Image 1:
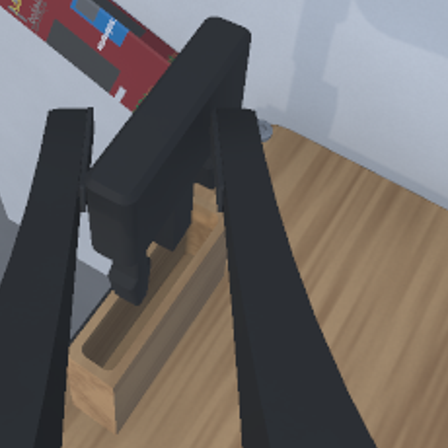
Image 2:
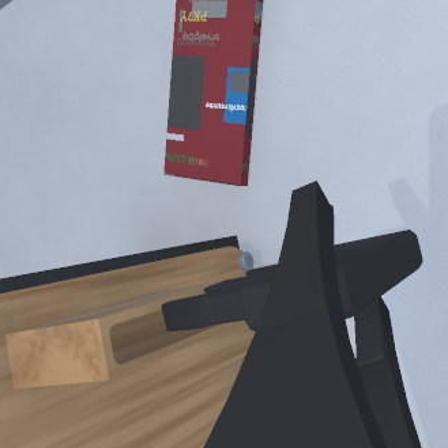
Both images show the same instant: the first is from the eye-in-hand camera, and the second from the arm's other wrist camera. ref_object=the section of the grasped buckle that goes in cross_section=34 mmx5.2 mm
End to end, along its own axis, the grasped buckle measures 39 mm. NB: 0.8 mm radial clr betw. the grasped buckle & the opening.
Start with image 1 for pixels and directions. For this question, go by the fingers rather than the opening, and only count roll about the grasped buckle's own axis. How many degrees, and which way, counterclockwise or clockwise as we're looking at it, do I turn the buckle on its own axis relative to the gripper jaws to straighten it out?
31 degrees counterclockwise
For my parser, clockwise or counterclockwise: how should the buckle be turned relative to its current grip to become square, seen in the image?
counterclockwise
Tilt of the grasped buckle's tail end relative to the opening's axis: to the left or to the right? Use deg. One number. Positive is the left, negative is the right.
+1
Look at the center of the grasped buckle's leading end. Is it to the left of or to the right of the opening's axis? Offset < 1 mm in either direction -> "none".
right
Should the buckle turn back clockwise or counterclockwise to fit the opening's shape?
clockwise
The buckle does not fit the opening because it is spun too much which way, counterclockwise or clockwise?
counterclockwise
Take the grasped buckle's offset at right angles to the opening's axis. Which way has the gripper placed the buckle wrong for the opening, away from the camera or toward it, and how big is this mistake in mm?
Away from the camera, 9.1 mm.
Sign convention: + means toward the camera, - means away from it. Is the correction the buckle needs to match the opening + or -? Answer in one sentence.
The correction is +.
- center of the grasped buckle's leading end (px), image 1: (169, 232)
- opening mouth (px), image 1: (154, 280)
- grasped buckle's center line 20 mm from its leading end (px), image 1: (171, 171)
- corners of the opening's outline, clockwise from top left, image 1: (191, 200), (221, 217), (110, 374), (77, 351)
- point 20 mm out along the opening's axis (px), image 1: (155, 223)
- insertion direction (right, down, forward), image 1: [-0.01, 0.65, 0.76]
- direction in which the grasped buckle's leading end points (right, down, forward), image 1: [0.00, 0.65, 0.76]
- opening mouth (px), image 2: (184, 320)
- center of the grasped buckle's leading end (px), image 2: (215, 296)
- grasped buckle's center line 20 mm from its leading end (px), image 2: (297, 282)
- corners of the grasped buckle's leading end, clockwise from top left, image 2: (160, 304), (253, 268), (259, 290), (167, 332)
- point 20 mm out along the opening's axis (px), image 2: (269, 308)
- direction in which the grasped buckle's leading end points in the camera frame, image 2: [-0.87, 0.22, 0.45]
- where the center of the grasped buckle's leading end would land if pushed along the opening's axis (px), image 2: (210, 297)
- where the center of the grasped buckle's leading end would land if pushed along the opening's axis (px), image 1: (169, 236)
